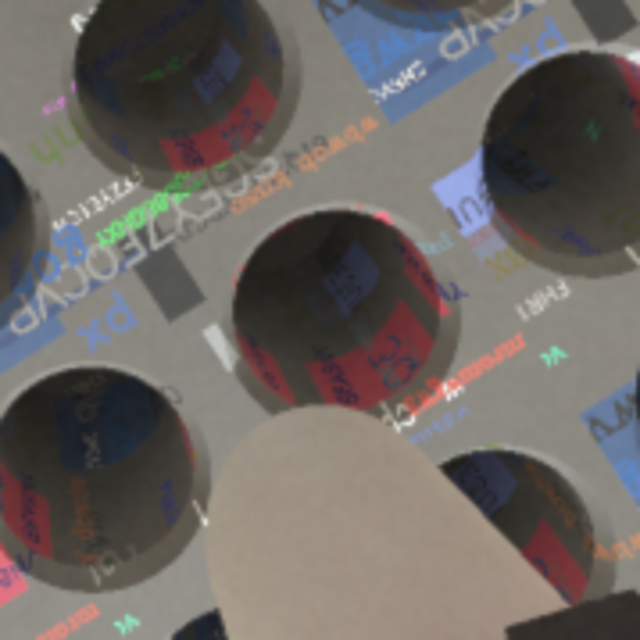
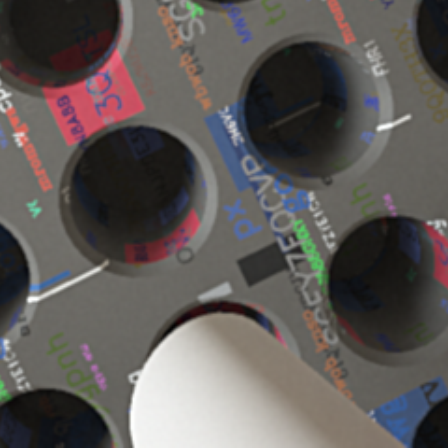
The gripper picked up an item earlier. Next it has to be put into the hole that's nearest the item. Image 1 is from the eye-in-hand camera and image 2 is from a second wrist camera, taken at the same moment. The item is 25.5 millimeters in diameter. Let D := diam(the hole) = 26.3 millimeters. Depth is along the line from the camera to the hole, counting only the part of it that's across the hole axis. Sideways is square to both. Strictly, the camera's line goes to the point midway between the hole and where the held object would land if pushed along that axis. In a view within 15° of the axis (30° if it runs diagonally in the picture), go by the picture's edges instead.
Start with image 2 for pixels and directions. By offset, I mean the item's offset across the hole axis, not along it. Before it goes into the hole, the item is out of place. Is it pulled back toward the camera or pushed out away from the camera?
Pulled back
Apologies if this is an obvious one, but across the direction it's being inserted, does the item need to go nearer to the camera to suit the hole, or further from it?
further
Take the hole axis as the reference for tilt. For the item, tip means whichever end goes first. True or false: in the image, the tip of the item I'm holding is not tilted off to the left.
False
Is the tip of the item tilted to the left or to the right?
The tip is tilted to the left.
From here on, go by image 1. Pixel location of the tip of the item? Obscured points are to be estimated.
(334, 547)
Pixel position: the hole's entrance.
(341, 319)
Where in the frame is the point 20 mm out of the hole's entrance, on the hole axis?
(414, 433)
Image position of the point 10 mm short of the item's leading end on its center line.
(366, 602)
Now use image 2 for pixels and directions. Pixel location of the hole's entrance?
(223, 375)
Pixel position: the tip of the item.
(209, 398)
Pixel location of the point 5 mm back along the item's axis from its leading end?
(225, 417)
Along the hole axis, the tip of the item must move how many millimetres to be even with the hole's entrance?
24.7 mm
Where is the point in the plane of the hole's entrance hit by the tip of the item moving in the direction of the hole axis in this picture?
(187, 317)
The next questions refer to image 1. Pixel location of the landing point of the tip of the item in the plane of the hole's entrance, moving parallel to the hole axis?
(261, 383)
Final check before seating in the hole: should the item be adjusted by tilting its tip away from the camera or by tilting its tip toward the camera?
It should be adjusted by tilting its tip 17° toward the camera.
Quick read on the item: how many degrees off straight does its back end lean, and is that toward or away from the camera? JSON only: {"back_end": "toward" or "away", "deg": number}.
{"back_end": "toward", "deg": 17}
